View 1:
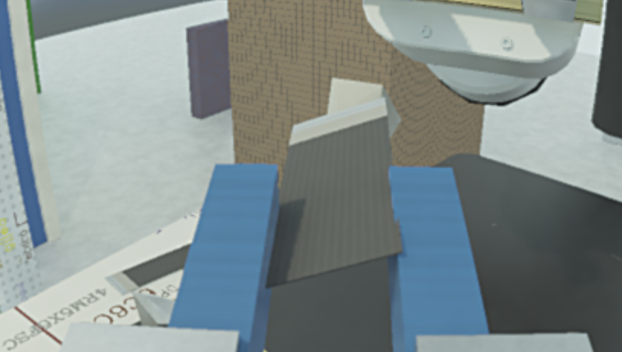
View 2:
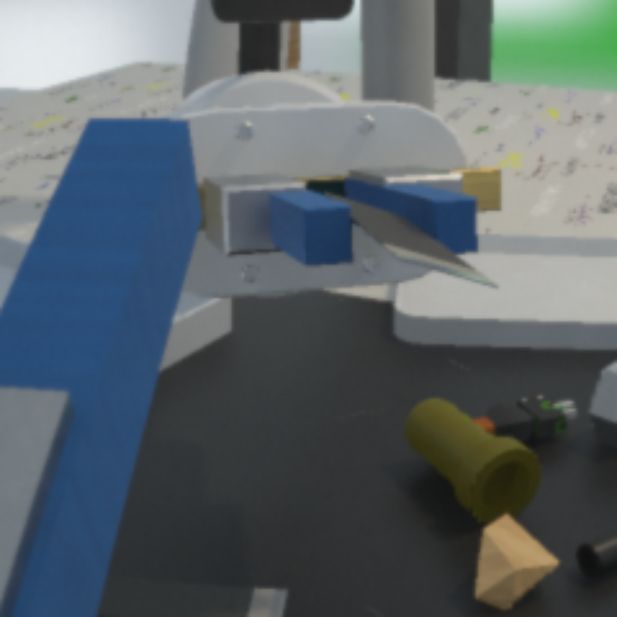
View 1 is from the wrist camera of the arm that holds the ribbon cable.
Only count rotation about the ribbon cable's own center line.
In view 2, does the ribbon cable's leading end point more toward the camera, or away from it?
Toward
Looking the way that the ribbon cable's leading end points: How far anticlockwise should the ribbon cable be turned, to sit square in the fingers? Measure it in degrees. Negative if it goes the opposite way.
-20
